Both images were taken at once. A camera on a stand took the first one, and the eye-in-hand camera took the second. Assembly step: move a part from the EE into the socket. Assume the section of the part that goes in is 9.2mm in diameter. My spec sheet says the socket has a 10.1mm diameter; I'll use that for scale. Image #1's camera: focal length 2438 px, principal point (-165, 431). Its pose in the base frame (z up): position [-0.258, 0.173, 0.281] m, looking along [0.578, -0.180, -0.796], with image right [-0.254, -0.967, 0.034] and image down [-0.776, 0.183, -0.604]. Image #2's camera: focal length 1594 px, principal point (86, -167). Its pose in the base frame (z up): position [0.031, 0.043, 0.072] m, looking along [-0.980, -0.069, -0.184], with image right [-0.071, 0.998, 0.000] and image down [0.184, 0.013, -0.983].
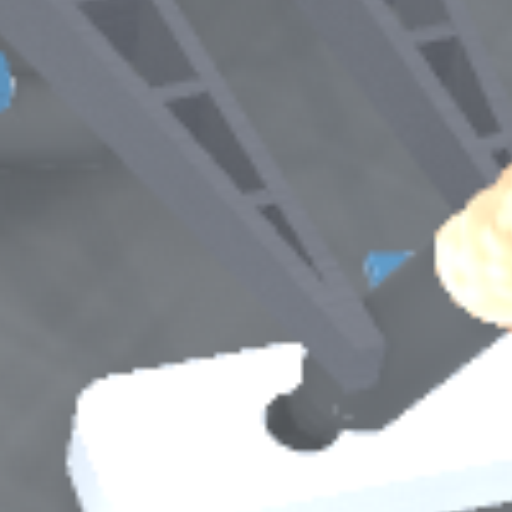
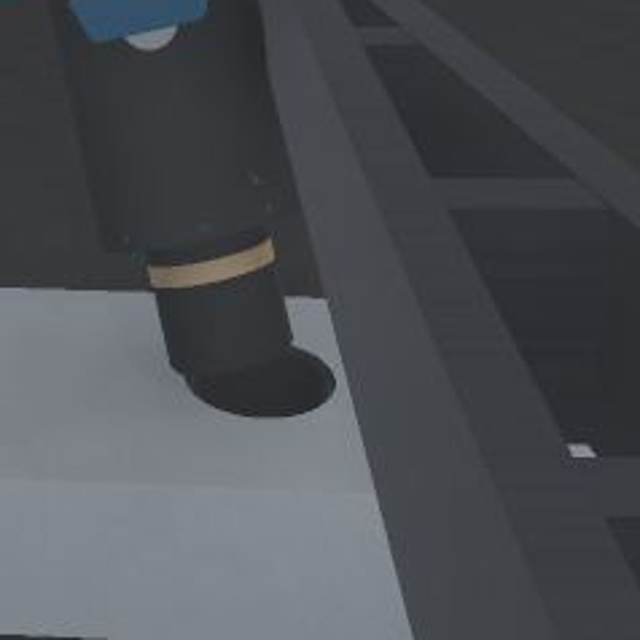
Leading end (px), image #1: (317, 410)
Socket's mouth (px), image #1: (302, 421)
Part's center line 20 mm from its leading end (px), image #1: (391, 348)
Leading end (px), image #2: (232, 356)
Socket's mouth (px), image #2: (259, 377)
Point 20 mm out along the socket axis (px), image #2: (265, 116)
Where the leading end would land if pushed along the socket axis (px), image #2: (232, 377)
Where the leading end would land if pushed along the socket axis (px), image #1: (314, 418)
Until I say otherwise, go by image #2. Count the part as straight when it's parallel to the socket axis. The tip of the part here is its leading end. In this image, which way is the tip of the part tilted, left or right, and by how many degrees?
Right, 14 degrees
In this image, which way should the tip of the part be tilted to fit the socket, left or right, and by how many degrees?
Left, 14 degrees
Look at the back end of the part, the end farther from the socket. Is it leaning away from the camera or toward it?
Away
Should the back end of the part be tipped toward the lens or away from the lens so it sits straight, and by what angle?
Toward the lens, 15°
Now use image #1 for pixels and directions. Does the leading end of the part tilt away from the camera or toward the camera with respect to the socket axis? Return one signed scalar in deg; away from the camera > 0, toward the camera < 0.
5
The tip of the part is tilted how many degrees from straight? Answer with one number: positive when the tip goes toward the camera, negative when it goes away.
-5°
